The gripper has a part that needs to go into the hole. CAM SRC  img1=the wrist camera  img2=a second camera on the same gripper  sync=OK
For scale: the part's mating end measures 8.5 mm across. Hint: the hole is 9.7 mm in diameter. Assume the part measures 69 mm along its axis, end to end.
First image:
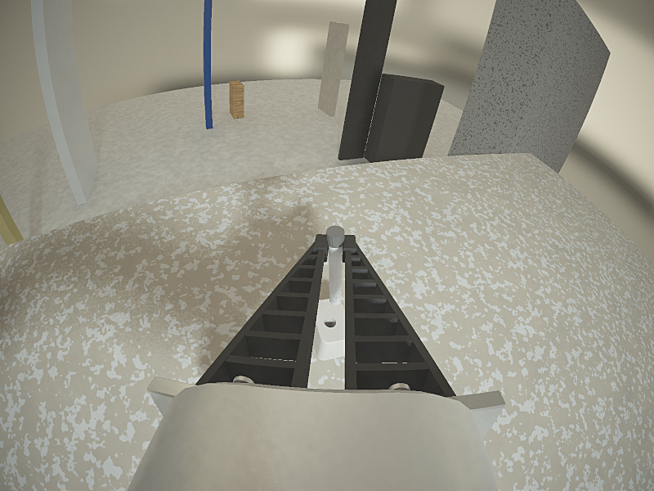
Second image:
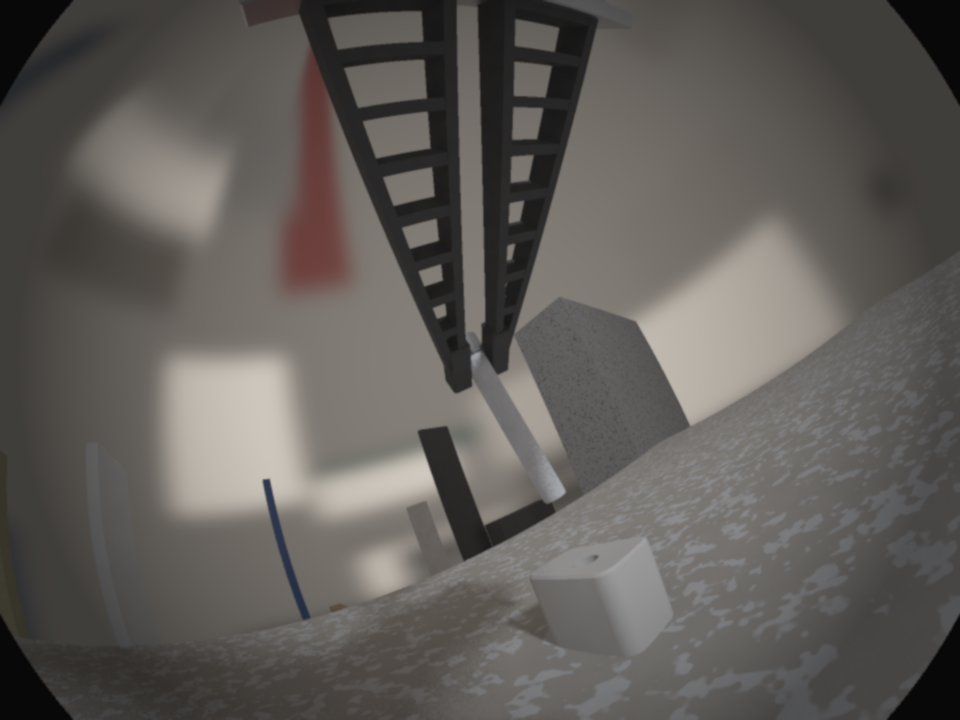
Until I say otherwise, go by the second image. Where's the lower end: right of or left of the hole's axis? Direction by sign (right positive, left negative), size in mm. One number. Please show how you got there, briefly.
Lower end at [556, 497], hole at [585, 561]
Gap along the axis ≈ 25.2 mm
Pushed straight in, it lands at [581, 560]
Its miss has a component of 3.6 px left
Scale that way ≈ 2.9 px/mm
Offset = 3.6 / 2.9 = 1.2 mm
Final answer: -1.2

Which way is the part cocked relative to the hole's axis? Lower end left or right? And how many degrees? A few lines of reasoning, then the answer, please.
Lower end at [556, 497]
50 mm back along its center line: [486, 379]
If it were straight, that would be at [504, 373]
The difference has a component of 18.5 px left
At about 2.66 px/mm, that's 18.5 / 2.66 = 7.0 mm
Its upper end leans asin(7.0 / 50) = 8° that way, so its lower end points right
Final answer: 8 degrees right

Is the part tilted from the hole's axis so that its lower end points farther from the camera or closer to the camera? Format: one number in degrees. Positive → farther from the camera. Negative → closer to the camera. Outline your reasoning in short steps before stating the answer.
If it were straight, the part would be seen about 85° from end-on
It's seen about 82° from end-on
Its upper end leans 85 - 82 = 3° closer to the camera, so its lower end points farther from the camera
Final answer: 3

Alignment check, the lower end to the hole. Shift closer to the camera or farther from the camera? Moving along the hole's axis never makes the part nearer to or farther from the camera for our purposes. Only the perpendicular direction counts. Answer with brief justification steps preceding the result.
The second image: lower end at [556, 497], hole at [585, 561]
The first image: lower end at [335, 301], hole at [330, 322]
Let g be the gap along the axis, d the offset away from the second image's camera, and s the offset to the right in the second image
s ≈ -1.2 mm
In the second image it looks 25.1 mm out along the axis: 0.96 g + 0.29 d = 25.1
In the first image it looks 16.4 mm out along the axis: 0.53 g + 0.83 d - 0.17 s = 16.4
Solving: g = 25.1 mm, d = 3.5 mm
Final answer: closer

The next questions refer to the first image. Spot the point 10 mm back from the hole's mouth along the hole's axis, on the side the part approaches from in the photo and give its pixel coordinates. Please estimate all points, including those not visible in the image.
[331, 315]

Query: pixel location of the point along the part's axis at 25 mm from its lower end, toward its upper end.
[335, 279]

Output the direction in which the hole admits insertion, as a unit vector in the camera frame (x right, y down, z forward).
[-0.13, 0.71, 0.69]

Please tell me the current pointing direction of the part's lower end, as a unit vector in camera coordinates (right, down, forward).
[0.02, 0.72, 0.69]

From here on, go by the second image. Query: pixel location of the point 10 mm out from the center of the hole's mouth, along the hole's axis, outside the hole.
[575, 536]

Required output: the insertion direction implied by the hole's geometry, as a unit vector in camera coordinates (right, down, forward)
[0.35, 0.86, -0.37]

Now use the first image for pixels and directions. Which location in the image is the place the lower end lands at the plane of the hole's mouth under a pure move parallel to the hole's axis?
[330, 318]
